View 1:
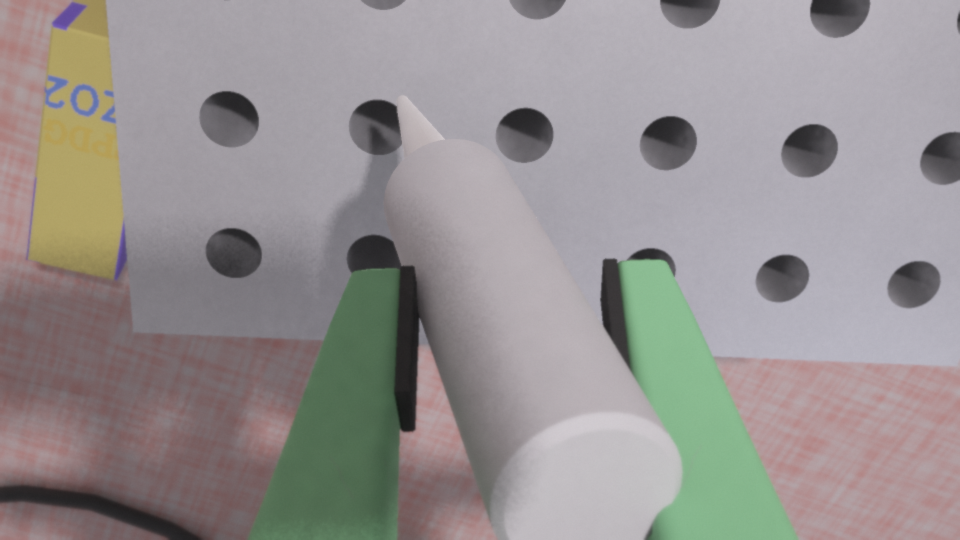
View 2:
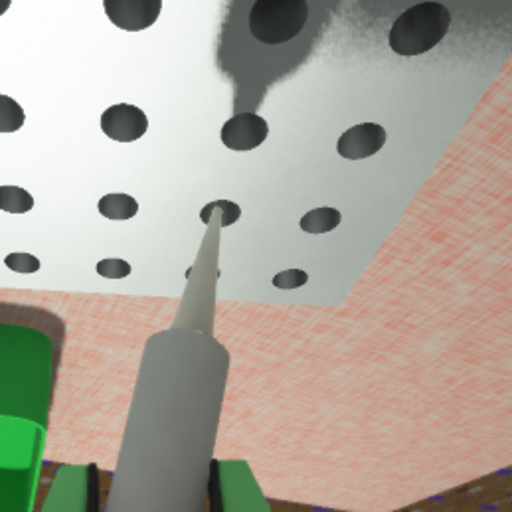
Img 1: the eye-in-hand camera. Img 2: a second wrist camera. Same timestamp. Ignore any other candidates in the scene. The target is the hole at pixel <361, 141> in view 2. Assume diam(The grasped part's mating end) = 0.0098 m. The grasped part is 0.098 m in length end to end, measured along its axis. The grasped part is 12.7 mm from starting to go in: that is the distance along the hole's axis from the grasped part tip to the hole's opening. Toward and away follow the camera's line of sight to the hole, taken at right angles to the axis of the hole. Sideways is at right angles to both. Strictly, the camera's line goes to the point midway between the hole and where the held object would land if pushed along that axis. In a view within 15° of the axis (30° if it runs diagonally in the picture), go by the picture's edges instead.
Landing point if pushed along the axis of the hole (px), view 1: (404, 78)
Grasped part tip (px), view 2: (217, 209)
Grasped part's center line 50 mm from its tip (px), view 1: (469, 244)
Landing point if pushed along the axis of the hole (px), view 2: (216, 163)
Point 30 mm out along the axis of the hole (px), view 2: (374, 260)
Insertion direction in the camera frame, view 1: [-0.04, -0.44, 0.89]
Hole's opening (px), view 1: (229, 119)
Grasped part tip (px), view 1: (402, 101)

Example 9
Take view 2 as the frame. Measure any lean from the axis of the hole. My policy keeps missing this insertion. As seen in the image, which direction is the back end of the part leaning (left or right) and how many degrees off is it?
Left, 9.8 degrees

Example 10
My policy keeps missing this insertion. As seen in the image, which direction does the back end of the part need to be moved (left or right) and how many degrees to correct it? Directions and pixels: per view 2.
Right, 9.8 degrees
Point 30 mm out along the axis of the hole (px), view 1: (194, 184)

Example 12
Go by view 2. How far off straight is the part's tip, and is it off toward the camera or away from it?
5.9°, away from the camera

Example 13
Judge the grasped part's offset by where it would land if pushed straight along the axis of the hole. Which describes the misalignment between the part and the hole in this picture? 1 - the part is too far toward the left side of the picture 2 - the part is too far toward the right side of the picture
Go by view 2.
1

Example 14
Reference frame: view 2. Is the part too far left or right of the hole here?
left

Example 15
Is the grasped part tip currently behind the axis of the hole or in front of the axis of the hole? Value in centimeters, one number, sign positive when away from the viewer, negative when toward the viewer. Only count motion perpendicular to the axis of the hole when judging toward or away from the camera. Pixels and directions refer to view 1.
-1.74

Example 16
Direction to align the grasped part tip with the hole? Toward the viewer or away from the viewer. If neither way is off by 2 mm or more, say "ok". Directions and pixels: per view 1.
Away

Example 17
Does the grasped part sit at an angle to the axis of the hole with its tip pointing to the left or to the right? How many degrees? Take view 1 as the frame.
Left, 11.4 degrees

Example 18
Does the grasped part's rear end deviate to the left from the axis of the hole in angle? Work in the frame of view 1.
No
